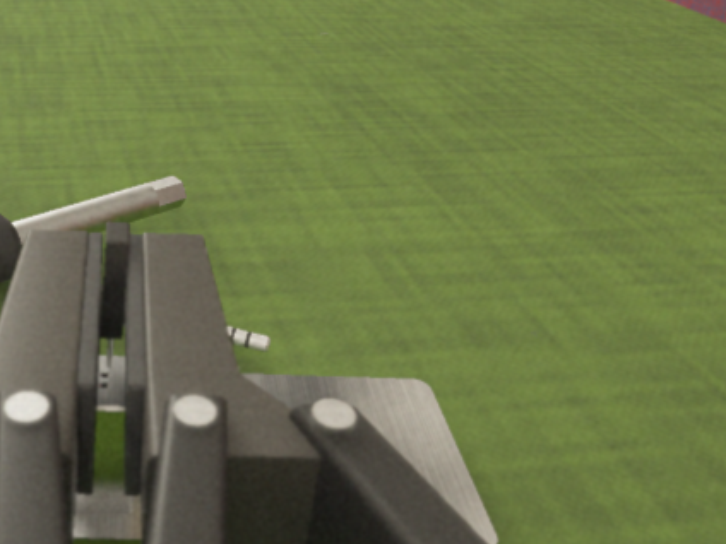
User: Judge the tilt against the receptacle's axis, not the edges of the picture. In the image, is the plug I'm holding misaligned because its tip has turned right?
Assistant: No

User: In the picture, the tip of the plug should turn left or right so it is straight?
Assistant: right

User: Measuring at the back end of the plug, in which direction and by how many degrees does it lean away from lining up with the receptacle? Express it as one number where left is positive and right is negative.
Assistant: -2°

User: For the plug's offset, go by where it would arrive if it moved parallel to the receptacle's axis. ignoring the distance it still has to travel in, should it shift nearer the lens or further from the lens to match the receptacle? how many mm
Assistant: nearer the lens, 3.4 mm

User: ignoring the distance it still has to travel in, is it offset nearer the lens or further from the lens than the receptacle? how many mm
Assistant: further from the lens, 3.4 mm

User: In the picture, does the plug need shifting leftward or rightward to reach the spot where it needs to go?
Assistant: It needs shifting leftward.

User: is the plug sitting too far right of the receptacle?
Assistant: yes
